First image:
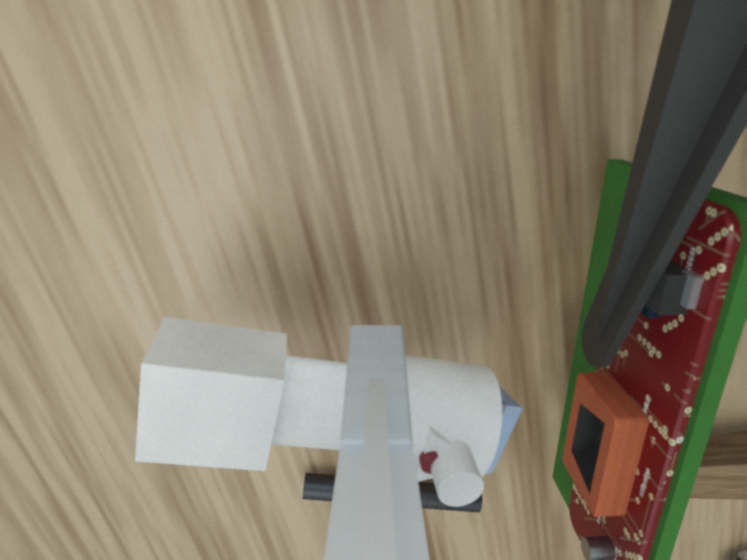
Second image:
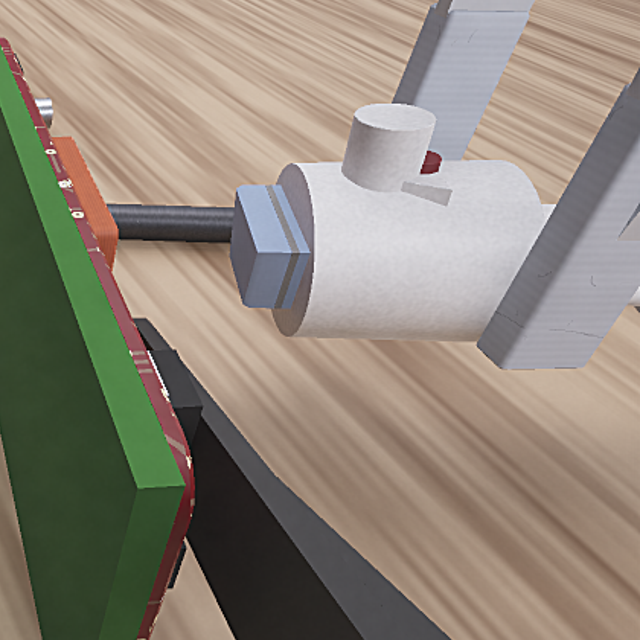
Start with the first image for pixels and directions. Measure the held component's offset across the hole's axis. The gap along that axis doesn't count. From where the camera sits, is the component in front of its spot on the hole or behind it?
in front
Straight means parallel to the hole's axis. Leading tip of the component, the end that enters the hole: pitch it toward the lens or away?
Toward the lens
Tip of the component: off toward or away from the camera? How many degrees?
Away, 13°
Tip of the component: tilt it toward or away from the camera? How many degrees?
Toward, 13°
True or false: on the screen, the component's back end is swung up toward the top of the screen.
True
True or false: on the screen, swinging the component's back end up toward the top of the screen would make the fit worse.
True
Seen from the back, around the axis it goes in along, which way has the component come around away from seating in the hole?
Clockwise
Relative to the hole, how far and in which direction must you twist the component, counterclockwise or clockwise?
Twist it 4° counterclockwise.
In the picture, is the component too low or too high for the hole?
It's too high in the picture.
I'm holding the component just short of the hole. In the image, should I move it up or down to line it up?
down
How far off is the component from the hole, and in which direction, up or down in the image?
6 mm up
